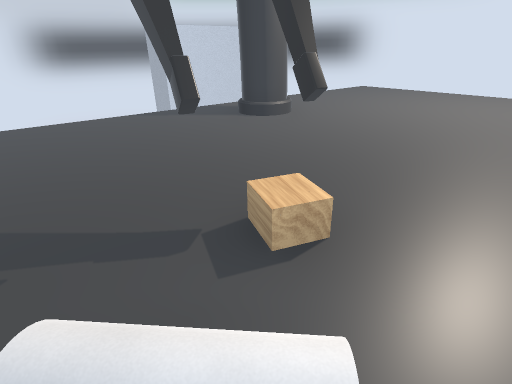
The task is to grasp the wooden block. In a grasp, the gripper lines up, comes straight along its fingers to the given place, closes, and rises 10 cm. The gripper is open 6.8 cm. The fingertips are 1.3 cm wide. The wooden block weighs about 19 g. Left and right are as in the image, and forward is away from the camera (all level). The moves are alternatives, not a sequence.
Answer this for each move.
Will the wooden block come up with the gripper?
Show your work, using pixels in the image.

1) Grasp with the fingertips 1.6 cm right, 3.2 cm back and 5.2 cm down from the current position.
Open fingertips: [230, 226] and [341, 197]
Their height above the table: 1.6 cm
Way in: clear.
The fingers overlap it by 1.4 cm from their tips.
Width at the pads: 3.5 cm
Once gripped, the pads press on it about 5° from head-on.
Weight: about 19 g
Center of mass: [286, 208]
The pads can hold that.
Answer: Yes.

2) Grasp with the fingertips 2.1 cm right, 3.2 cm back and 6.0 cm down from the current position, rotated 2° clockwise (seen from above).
Open fingertips: [239, 239] and [348, 209]
Their height above the table: 0.8 cm
Way in: clear.
The fingers overlap it by 2.4 cm from their tips.
Width at the pads: 3.5 cm
Once gripped, the pads press on it head-on.
Weight: about 19 g
Center of mass: [286, 208]
The pads can hold that.
Answer: Yes.

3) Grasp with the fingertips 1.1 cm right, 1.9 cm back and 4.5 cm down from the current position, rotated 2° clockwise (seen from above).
Open fingertips: [220, 201] and [328, 177]
Their height above the table: 2.3 cm
Way in: clear.
The fingers overlap it by 0.6 cm from their tips.
Width at the pads: 3.3 cm
Once gripped, the pads press on it head-on.
Weight: about 19 g
Center of mass: [286, 208]
The pads can hold that.
Answer: Yes.

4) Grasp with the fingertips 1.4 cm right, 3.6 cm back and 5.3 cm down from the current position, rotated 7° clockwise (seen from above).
Open fingertips: [223, 229] and [344, 205]
Their height above the table: 1.5 cm
Way in: clear.
The fingers overlap it by 1.6 cm from their tips.
Width at the pads: 3.4 cm
Once gripped, the pads press on it head-on.
Weight: about 19 g
Center of mass: [286, 208]
The pads can hold that.
Answer: Yes.

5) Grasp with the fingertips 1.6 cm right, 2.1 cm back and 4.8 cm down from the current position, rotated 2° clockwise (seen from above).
Open fingertips: [230, 208] and [337, 184]
Their height above the table: 2.0 cm
Way in: clear.
The fingers overlap it by 1.0 cm from their tips.
Width at the pads: 3.4 cm
Once gripped, the pads press on it about 5° from head-on.
Weight: about 19 g
Center of mass: [286, 208]
The pads can hold that.
Answer: Yes.
